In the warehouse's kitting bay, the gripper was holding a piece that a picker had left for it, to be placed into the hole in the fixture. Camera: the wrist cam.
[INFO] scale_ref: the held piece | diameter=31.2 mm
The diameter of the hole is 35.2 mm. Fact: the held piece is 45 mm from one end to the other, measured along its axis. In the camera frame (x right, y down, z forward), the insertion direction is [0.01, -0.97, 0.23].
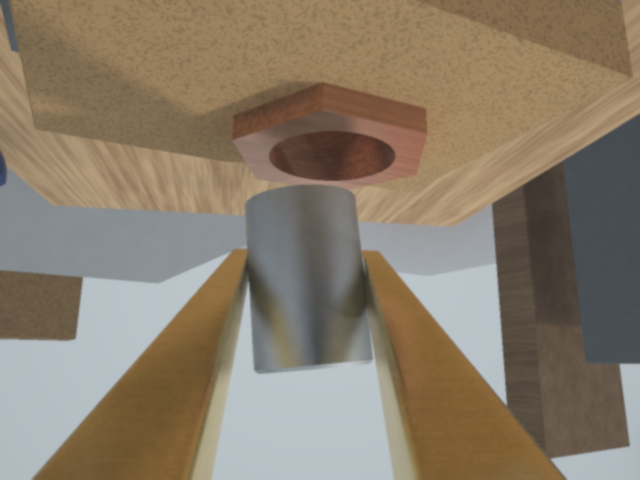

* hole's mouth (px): (332, 159)
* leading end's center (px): (300, 203)
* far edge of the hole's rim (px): (330, 180)
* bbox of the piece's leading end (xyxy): [244, 184, 355, 219]
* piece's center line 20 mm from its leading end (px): (306, 273)
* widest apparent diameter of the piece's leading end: 111 px
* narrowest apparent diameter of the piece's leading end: 34 px
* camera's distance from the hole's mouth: 14.3 cm
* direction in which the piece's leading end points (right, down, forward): [-0.09, -0.97, 0.23]
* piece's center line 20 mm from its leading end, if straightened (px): (299, 273)
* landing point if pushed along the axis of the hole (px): (301, 164)
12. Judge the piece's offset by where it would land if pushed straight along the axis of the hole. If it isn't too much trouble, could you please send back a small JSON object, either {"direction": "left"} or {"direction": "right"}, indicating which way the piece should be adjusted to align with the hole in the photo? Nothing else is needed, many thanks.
{"direction": "right"}
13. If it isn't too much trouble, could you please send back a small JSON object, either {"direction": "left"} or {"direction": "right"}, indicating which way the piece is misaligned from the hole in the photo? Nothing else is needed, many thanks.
{"direction": "left"}
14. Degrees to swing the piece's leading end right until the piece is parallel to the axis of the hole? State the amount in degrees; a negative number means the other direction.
6
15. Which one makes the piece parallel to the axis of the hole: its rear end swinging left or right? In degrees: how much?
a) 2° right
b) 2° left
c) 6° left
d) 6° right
c
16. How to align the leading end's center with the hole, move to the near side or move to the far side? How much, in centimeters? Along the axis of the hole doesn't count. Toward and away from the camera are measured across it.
near side, 0.41 cm
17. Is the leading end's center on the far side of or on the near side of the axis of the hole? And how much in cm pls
far side, 0.41 cm
